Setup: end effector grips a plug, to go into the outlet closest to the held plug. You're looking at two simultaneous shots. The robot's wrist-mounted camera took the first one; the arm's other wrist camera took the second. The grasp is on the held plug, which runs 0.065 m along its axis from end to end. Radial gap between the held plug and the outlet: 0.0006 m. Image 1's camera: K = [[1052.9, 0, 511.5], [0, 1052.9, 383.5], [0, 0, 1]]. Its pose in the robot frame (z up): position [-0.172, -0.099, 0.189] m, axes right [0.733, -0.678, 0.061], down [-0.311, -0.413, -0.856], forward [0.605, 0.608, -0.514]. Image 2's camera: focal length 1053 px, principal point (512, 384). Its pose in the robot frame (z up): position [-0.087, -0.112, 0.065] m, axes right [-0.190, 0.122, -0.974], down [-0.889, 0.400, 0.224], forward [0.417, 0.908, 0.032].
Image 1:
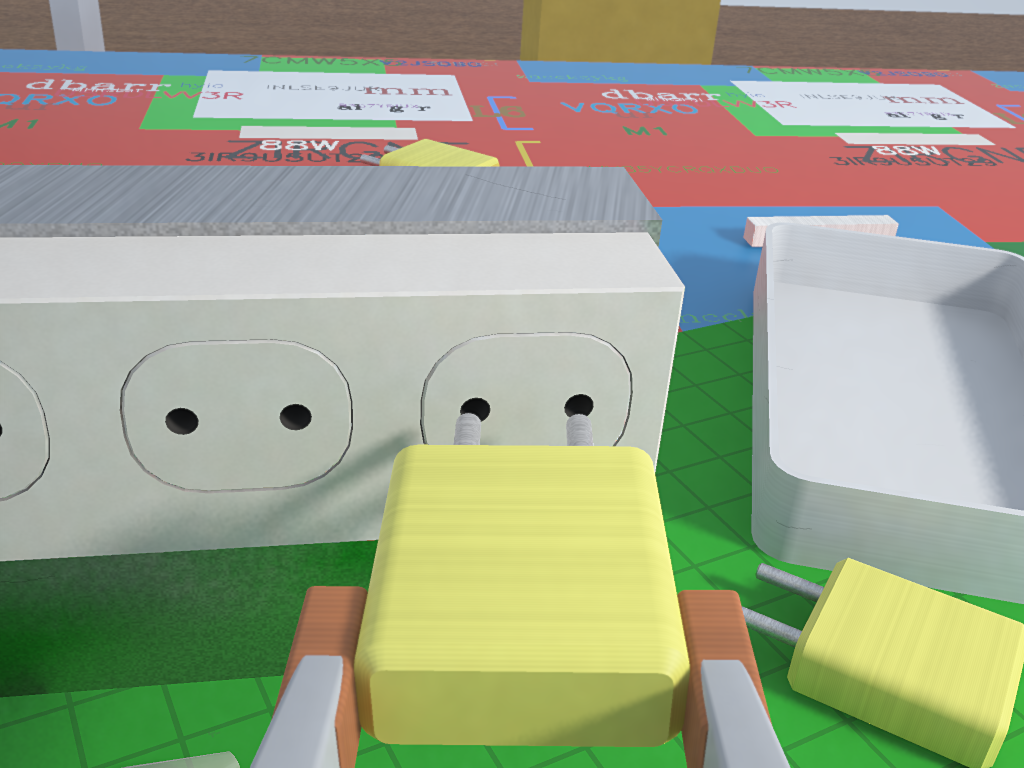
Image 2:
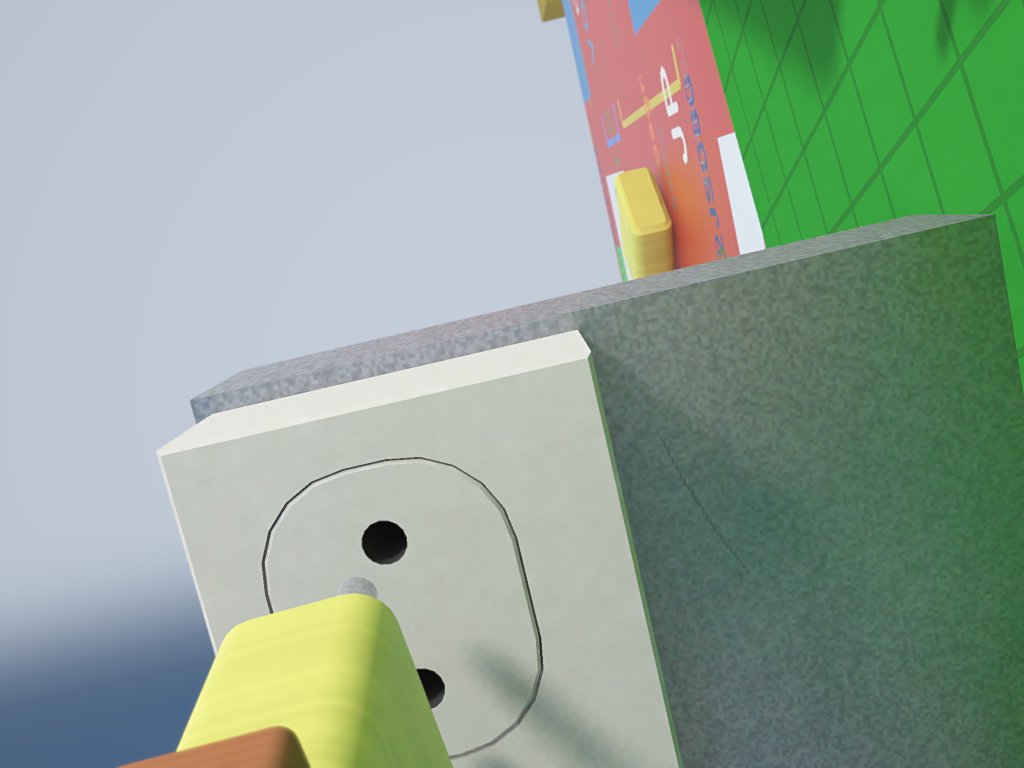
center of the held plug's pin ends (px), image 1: (523, 422)
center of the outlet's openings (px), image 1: (527, 408)
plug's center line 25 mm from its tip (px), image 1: (522, 509)
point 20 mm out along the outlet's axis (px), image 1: (548, 474)
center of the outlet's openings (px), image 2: (403, 616)
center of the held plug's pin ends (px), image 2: (385, 662)
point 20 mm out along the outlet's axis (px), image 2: (384, 690)
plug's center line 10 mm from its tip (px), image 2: (377, 717)
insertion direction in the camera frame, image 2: [0.00, -0.16, 0.99]
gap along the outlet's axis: 7.4 mm
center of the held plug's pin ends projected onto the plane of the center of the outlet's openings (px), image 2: (392, 636)
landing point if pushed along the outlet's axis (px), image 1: (516, 400)
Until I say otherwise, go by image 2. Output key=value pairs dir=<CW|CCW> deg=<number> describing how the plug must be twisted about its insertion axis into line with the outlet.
dir=CW deg=3
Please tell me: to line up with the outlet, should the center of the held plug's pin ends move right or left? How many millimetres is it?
0.6 mm right
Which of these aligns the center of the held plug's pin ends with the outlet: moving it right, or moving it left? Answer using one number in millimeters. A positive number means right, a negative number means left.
0.6
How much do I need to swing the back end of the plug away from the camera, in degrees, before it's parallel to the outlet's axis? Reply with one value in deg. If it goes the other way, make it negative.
-10
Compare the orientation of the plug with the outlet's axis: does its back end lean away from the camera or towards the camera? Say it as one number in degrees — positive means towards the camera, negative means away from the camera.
-10
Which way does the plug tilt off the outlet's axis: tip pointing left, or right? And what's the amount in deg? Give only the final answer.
4° left
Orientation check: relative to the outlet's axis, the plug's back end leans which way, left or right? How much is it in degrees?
4° right
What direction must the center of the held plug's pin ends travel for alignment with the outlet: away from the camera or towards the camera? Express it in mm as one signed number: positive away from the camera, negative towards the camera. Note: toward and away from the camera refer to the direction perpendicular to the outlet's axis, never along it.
-2.8
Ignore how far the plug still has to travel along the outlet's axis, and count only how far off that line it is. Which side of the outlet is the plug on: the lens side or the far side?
the far side
